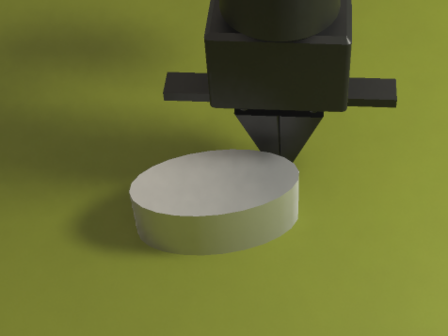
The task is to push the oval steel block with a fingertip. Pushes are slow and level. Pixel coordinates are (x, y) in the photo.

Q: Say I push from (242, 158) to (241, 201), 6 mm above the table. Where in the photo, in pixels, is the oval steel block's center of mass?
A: (216, 201)

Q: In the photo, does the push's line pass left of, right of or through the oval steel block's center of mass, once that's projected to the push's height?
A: Right of it

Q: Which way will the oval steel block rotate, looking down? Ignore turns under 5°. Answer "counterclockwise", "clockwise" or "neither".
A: clockwise
